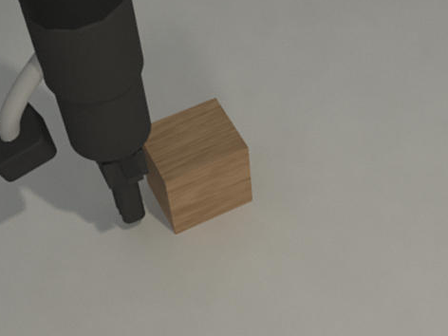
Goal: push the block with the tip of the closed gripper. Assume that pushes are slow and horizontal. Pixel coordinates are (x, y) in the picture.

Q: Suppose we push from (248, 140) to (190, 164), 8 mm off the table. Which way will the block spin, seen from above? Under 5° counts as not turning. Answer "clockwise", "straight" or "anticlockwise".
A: anticlockwise
